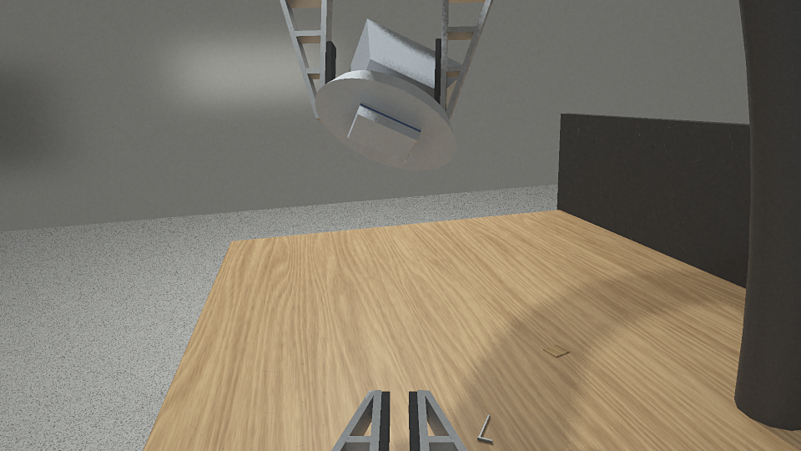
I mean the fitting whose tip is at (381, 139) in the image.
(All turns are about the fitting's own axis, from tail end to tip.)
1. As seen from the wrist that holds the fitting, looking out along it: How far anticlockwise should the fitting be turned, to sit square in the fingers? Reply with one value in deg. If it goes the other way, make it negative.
-26
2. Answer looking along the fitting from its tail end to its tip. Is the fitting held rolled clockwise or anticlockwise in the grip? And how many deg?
anticlockwise, 26°
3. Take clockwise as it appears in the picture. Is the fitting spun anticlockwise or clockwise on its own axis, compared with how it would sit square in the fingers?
clockwise
